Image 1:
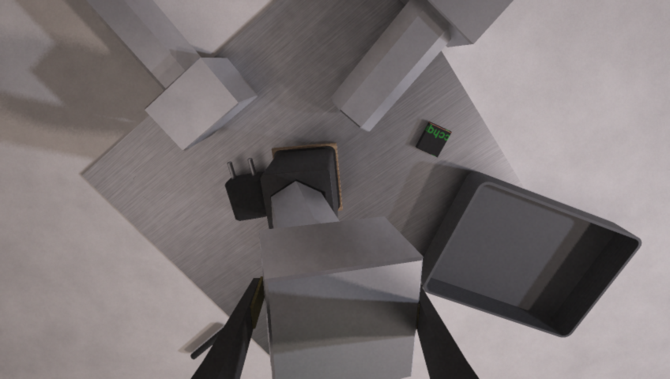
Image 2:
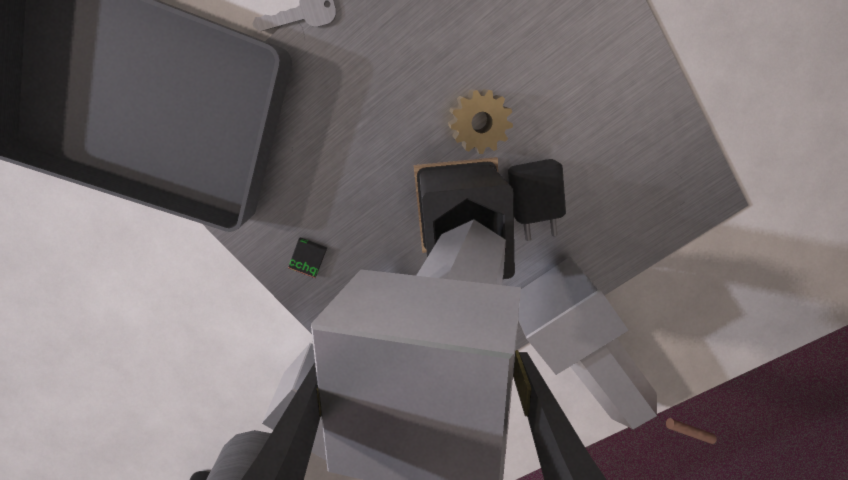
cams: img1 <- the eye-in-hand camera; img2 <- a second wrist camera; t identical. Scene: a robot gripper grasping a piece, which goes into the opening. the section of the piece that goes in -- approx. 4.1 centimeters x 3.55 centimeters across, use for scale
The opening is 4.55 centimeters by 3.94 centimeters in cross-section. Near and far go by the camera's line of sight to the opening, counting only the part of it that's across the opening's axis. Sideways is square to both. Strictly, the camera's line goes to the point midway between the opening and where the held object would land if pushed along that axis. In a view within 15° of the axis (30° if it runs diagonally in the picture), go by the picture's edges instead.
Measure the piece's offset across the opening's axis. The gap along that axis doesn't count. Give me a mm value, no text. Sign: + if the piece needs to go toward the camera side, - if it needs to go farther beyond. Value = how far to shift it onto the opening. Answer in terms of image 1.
-5
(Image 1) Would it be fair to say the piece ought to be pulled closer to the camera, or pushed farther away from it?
pushed
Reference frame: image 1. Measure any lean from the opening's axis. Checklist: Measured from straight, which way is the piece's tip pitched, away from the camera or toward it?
The tip is pitched 6° away from the camera.
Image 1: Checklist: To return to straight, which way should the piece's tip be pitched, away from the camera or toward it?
The tip should be pitched 6° toward the camera.
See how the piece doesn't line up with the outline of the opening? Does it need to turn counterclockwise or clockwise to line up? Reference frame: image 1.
counterclockwise
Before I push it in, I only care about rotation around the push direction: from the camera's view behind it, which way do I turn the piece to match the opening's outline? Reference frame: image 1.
Counterclockwise
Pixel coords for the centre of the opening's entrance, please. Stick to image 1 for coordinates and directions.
[299, 208]
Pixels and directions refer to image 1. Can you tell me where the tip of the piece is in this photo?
[296, 207]
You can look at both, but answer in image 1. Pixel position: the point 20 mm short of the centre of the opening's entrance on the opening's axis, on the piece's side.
[296, 220]
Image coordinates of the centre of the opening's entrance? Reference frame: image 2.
[469, 237]
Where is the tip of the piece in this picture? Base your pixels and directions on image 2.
[472, 253]
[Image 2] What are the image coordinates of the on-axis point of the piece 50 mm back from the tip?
[456, 295]
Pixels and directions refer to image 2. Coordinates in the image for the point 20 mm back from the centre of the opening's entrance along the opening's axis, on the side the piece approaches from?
[474, 250]
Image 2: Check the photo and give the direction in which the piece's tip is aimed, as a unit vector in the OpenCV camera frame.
[0.25, -0.36, 0.90]
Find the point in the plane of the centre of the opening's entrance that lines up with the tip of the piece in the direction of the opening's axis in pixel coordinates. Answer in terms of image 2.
[470, 246]
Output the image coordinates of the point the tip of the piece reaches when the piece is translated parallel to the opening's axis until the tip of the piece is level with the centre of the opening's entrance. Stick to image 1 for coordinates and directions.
[298, 201]
